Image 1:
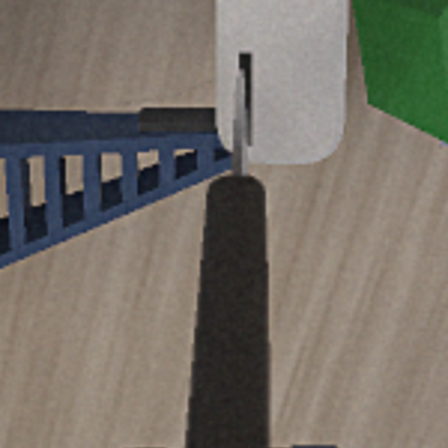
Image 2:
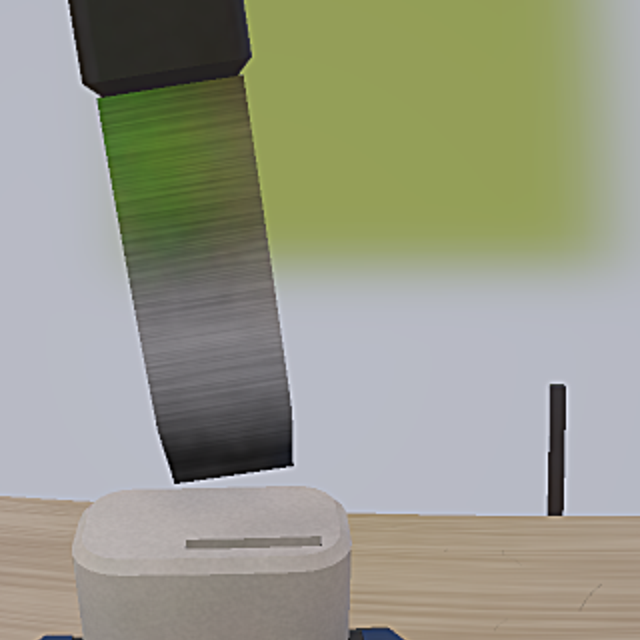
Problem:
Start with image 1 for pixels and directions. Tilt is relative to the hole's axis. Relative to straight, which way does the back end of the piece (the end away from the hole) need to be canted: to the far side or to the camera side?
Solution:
Far side

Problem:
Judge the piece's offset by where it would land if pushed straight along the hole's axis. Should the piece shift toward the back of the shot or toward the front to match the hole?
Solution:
Toward the back

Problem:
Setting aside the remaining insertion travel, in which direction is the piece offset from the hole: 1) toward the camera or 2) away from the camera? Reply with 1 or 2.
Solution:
1
